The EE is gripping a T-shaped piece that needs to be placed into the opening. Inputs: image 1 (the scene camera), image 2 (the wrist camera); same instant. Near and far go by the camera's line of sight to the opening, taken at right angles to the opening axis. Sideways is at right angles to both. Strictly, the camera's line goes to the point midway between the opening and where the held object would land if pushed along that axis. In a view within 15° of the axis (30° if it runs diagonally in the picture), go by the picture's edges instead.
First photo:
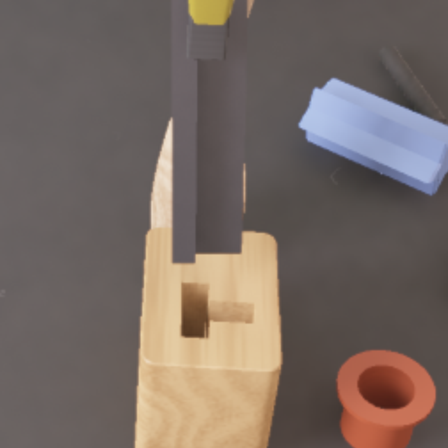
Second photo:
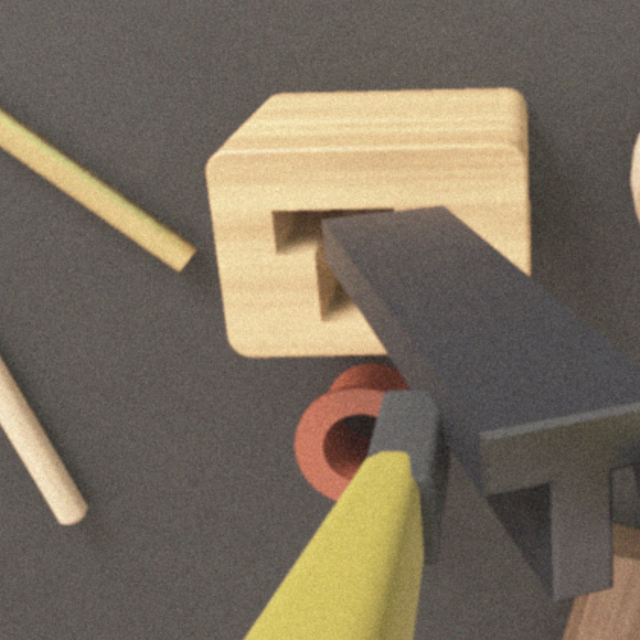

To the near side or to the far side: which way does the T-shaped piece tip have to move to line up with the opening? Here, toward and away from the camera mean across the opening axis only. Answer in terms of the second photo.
Far side
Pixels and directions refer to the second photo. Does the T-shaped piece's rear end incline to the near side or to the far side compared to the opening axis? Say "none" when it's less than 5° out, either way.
Near side
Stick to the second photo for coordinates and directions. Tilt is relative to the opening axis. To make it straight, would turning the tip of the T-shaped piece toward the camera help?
Yes
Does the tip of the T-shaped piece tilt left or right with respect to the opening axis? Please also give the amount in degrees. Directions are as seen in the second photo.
Left, 17°
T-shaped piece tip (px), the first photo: [206, 250]
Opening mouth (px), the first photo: [218, 311]
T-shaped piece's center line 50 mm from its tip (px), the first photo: [208, 106]
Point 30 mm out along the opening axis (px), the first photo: [226, 247]
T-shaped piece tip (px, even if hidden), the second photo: [387, 270]
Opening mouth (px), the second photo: [338, 266]
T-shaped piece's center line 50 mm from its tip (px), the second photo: [463, 362]
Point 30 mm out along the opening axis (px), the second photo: [311, 326]
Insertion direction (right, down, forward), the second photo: [-0.01, -0.36, 0.93]
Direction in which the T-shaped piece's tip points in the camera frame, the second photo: [-0.35, -0.27, 0.90]
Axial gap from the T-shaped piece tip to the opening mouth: 1.6 cm
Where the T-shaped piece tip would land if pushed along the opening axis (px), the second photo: [396, 241]
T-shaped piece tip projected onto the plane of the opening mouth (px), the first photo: [203, 283]
